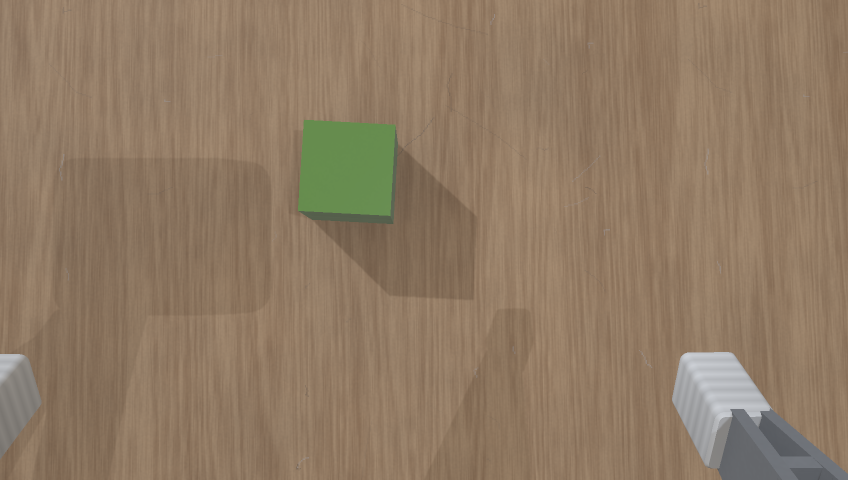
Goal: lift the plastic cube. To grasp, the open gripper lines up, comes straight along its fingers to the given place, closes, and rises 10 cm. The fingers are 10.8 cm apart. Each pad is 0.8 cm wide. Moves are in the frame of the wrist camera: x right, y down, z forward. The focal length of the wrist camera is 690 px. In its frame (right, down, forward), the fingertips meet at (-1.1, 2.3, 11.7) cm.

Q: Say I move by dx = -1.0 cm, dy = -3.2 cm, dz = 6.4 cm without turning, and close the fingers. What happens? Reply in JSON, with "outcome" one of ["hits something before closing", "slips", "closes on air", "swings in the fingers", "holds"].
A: {"outcome": "closes on air"}

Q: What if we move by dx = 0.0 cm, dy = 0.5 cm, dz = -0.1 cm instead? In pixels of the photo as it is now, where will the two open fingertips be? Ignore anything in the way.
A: (34, 411) and (676, 409)

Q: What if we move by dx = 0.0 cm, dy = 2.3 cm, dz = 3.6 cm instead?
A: (127, 450) and (616, 448)

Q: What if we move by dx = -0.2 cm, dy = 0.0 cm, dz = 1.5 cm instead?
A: (71, 363) and (635, 361)

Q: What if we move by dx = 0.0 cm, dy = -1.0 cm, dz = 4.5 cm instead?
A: (145, 298) and (604, 297)

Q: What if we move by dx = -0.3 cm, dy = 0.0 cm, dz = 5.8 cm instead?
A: (153, 333) and (580, 332)

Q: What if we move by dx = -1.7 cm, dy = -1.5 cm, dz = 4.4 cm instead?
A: (70, 277) and (535, 276)

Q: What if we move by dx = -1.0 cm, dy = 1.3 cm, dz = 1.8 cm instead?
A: (37, 427) and (592, 425)
